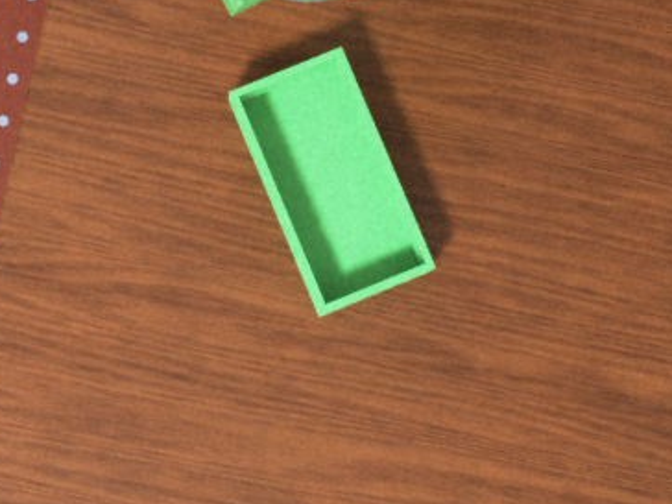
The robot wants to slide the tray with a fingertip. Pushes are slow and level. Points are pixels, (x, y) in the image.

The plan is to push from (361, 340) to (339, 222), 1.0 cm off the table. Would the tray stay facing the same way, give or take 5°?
Yes.
